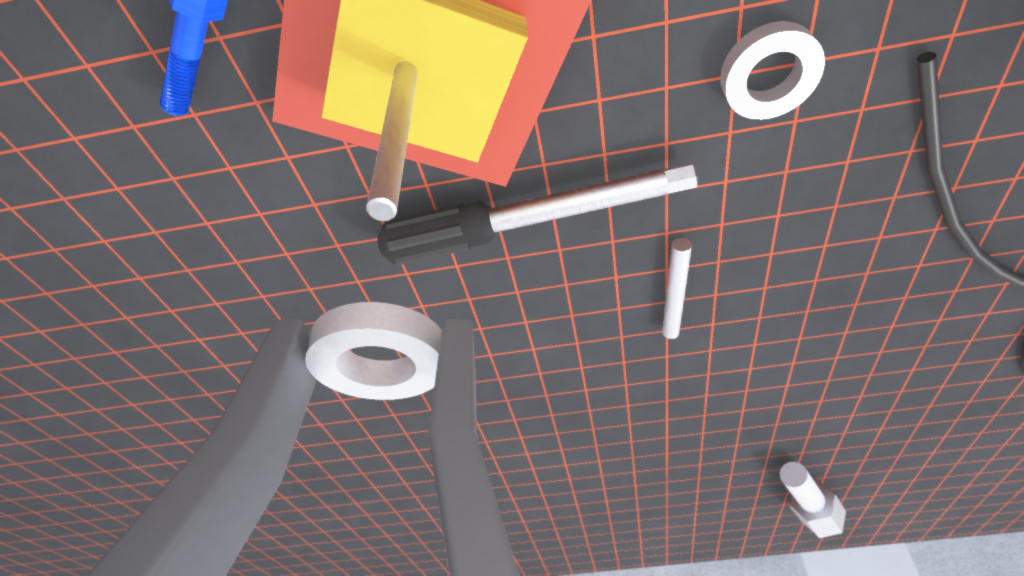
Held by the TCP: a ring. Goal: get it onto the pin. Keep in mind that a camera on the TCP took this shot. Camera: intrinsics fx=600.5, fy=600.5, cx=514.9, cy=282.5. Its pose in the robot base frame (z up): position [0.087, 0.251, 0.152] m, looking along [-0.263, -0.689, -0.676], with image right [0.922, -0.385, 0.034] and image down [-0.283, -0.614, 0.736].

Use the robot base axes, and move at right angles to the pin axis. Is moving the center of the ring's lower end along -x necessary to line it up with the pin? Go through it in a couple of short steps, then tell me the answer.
Move right ≈ -4.0 mm, along [0.79, -0.62, 0.00]
Move to the far side ≈ -23.6 mm, along [-0.62, -0.79, 0.00]
x: -4.0 × 0.79 + -23.6 × -0.62 = 11.5 mm
Answer: no
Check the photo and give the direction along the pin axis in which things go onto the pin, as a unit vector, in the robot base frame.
[0.00, 0.00, -1.00]
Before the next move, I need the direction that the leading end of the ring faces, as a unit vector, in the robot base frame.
[0.03, 0.06, -1.00]
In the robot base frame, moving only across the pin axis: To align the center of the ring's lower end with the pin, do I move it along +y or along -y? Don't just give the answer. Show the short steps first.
Move right ≈ -4.0 mm, along [0.79, -0.62, 0.00]
Move to the far side ≈ -23.6 mm, along [-0.62, -0.79, 0.00]
y: -4.0 × -0.62 + -23.6 × -0.79 = 21.1 mm
Answer: +y
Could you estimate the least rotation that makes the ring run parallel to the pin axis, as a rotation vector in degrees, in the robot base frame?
[-3, 2, 0]
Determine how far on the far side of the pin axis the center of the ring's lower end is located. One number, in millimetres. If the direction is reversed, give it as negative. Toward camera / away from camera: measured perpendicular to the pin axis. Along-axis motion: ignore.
+23.6
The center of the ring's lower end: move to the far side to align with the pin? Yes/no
no
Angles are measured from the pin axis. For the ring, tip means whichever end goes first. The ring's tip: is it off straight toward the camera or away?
Toward, by 4°.
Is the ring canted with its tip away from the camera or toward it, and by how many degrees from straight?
Tip toward the camera, 4°
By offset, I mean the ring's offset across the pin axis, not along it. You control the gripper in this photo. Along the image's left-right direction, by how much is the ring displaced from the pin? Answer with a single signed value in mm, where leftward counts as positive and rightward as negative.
-4.0 mm
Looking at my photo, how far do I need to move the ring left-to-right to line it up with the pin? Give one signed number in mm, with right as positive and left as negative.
-4.0 mm
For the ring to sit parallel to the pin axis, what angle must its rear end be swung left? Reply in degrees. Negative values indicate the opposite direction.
+1
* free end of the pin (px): [381, 211]
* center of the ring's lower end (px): [379, 340]
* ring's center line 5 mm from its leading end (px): [377, 360]
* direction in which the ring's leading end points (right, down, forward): [-0.03, -0.78, 0.62]
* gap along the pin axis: 15.2 mm
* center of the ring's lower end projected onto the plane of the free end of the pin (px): [387, 289]
